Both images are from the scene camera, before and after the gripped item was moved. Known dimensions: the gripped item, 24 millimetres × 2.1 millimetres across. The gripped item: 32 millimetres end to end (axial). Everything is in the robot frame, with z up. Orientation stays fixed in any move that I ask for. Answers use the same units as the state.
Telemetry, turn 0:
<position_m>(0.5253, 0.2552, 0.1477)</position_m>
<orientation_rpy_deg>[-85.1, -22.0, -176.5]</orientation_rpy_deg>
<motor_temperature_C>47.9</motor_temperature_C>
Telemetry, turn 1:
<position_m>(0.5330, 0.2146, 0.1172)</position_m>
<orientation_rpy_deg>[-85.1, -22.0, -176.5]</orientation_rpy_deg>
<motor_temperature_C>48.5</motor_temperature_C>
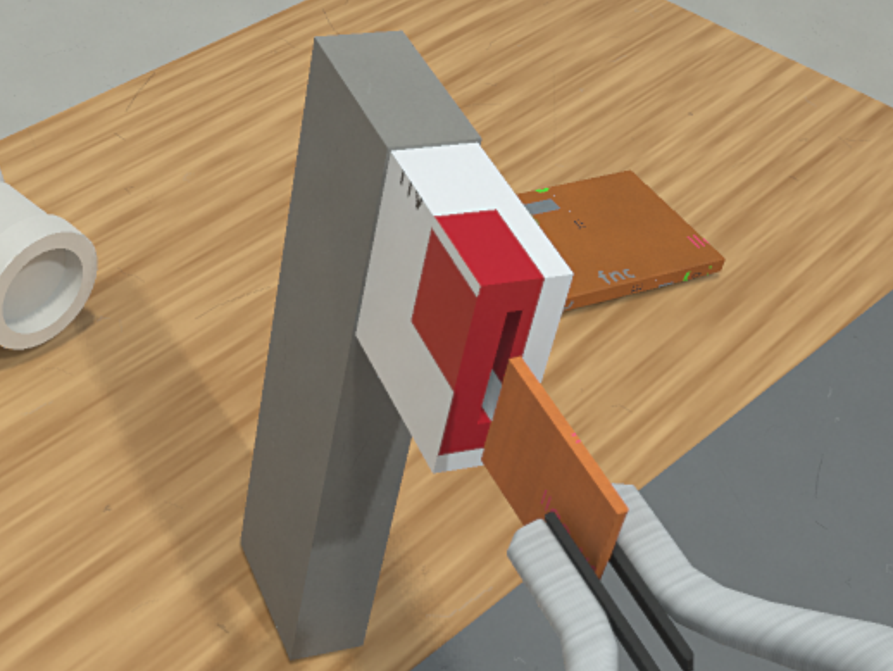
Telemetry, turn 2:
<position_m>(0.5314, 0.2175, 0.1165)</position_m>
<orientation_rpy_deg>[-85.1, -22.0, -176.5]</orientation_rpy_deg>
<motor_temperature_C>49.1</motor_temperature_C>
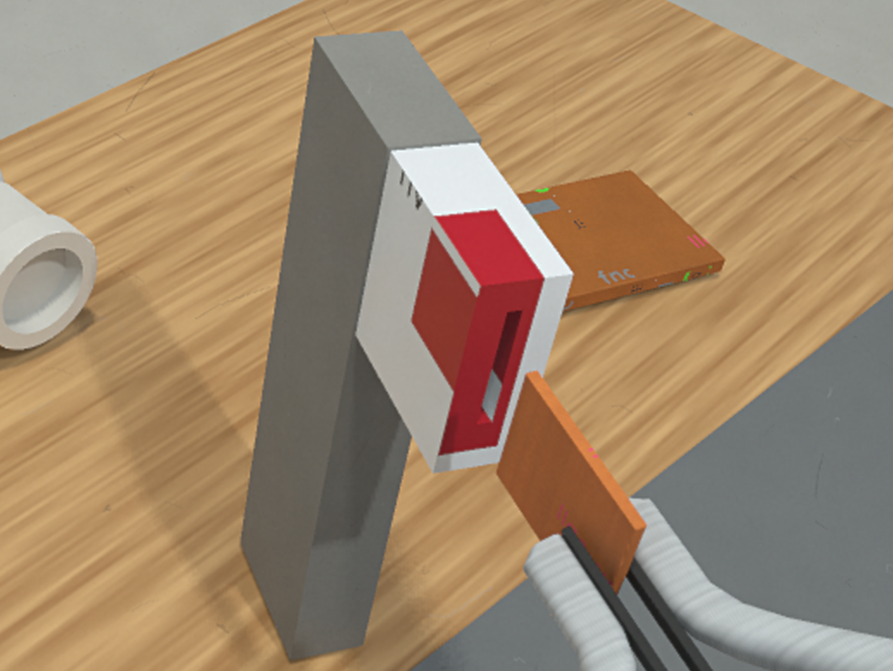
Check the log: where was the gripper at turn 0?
(0.5253, 0.2552, 0.1477)

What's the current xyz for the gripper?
(0.5314, 0.2175, 0.1165)

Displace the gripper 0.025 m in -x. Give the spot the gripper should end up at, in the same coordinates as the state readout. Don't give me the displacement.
(0.5064, 0.2175, 0.1165)
